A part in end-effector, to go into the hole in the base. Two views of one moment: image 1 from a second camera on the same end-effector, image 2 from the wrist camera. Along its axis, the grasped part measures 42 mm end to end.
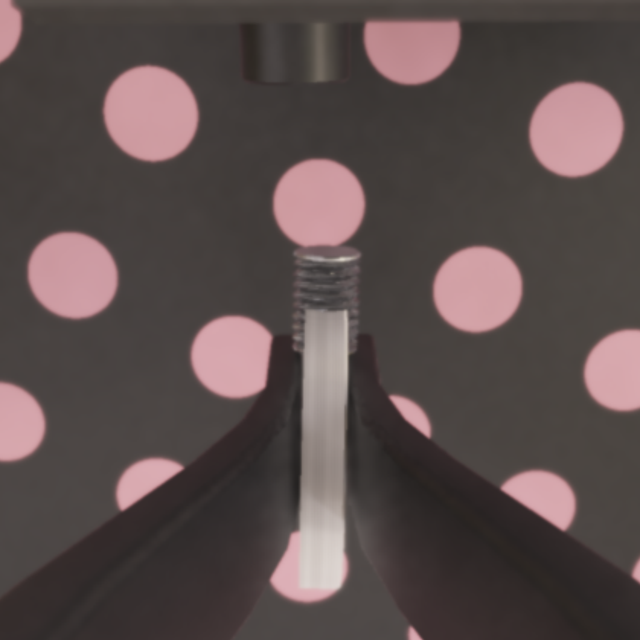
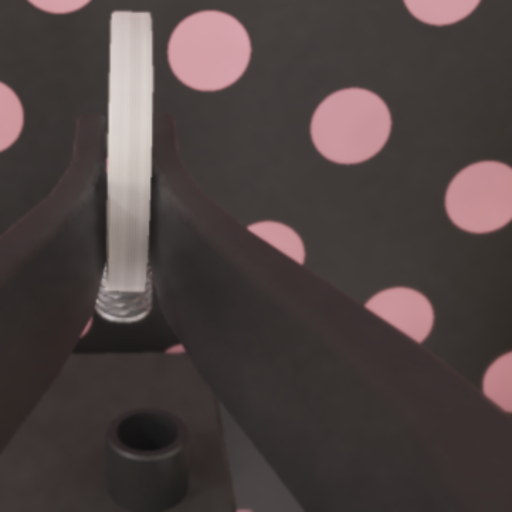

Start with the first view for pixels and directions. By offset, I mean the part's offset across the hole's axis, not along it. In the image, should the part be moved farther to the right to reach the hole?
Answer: No
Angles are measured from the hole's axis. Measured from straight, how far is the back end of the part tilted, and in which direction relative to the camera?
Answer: 4°, toward the camera
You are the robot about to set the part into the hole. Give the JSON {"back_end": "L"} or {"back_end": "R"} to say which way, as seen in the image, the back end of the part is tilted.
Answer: {"back_end": "L"}
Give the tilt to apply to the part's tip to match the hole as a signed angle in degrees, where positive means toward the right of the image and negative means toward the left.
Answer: -2°
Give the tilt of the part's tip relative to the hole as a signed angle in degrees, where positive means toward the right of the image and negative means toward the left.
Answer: +2°
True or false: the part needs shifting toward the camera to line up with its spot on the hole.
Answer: True
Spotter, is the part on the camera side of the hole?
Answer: No
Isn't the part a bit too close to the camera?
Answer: No
